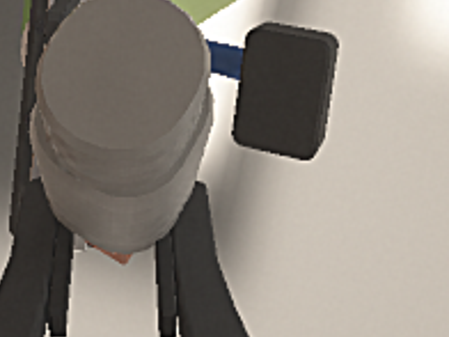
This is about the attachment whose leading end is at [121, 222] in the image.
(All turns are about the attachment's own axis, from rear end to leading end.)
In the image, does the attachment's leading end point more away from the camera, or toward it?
Away

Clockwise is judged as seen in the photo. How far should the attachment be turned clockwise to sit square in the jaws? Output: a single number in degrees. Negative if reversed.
-29.9
